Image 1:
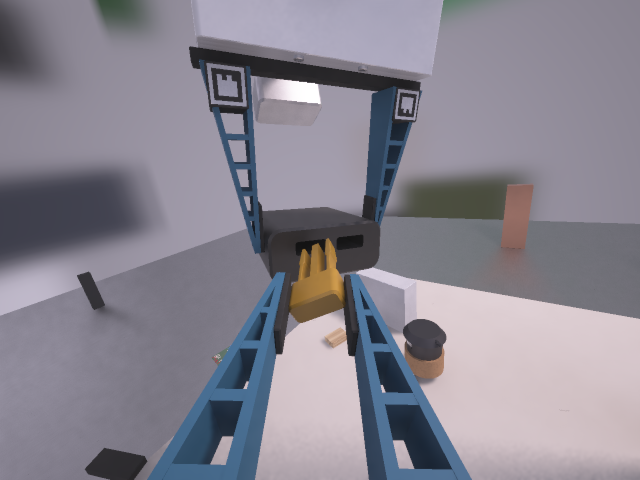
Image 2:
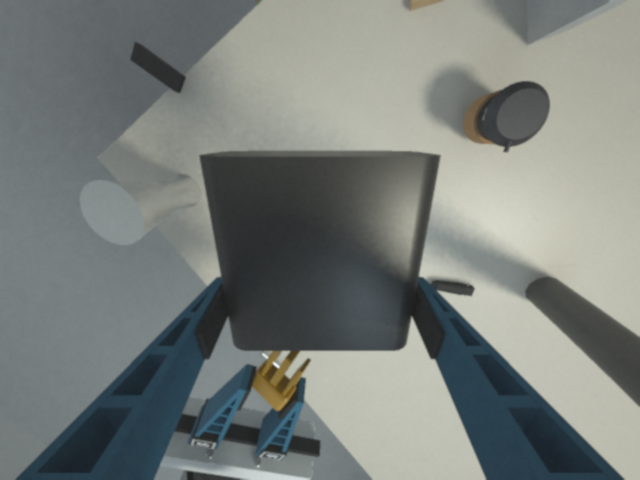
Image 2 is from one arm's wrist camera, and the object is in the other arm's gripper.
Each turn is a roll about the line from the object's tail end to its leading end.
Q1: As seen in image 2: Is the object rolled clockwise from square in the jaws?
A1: yes
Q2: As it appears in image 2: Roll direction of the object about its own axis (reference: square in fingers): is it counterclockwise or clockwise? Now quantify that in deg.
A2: clockwise, 29°
